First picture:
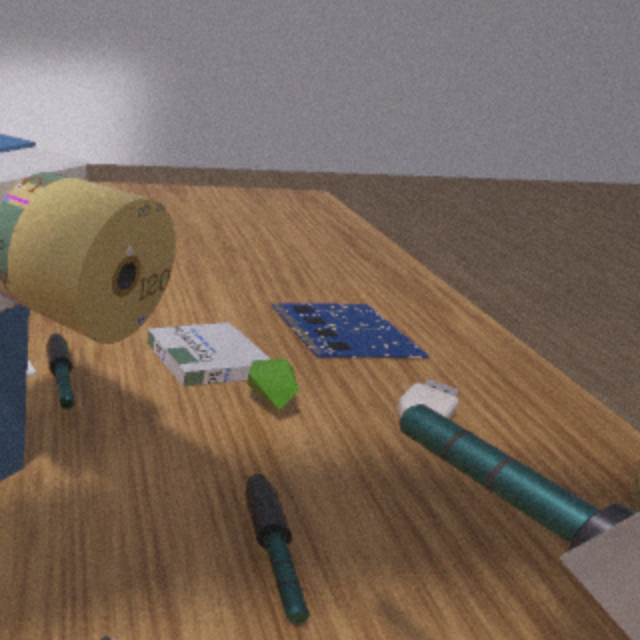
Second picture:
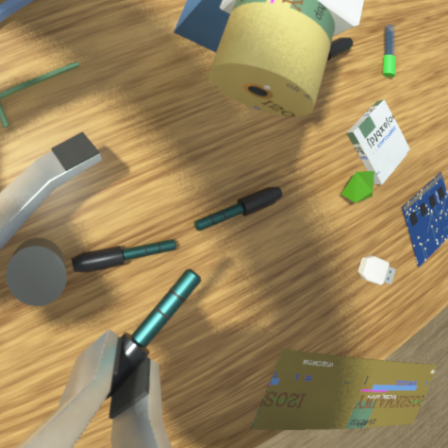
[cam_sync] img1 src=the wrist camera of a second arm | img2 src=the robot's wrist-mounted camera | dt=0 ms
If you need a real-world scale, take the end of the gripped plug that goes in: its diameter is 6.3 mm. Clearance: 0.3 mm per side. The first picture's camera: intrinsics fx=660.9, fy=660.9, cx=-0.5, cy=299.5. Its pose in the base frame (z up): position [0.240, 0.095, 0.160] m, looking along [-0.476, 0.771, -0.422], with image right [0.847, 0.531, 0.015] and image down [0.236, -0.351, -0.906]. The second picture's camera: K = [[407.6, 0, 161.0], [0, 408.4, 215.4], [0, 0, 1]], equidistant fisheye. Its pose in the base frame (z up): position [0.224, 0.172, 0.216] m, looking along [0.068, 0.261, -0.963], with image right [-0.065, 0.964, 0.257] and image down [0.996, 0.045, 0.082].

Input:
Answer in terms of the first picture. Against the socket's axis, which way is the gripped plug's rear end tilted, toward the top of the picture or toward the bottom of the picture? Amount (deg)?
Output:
down, 10°
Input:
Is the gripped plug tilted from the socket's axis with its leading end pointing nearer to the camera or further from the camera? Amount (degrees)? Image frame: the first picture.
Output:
further, 18°
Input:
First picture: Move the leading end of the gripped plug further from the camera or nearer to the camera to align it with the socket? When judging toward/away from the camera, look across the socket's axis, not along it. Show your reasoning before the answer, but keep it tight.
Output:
The first picture: leading end at [409, 416], socket at [126, 276]
The second picture: leading end at [195, 273], socket at [257, 91]
Let g be the gap along the axis, d the offset away from the first picture's camera, and s the offset downward in the first picture
s ≈ 4.9 mm
In the first picture it looks 55.3 mm out along the axis: 0.83 g + 0.56 d - 0.01 s = 55.3
In the second picture it looks 0.6 mm across the axis (right is positive): 0.63 d - 0.78 s = 0.6
Solving: g = 61.9 mm, d = 7.0 mm
Answer: nearer
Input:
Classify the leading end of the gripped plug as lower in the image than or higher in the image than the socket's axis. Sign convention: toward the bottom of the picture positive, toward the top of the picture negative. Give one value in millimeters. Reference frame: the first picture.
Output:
4.9
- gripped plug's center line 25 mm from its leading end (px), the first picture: [558, 510]
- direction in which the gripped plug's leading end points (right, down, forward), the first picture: [-0.35, -0.40, 0.85]
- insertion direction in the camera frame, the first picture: [-0.65, -0.33, 0.68]
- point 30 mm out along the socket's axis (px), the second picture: [228, 177]
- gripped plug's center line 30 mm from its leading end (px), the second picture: [137, 342]
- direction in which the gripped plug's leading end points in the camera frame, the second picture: [0.64, -0.76, 0.10]
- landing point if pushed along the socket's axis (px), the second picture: [256, 100]
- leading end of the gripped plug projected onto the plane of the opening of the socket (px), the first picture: [133, 301]
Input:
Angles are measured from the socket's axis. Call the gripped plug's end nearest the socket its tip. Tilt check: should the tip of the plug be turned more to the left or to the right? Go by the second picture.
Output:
left
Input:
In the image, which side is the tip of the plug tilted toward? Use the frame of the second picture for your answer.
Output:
Right
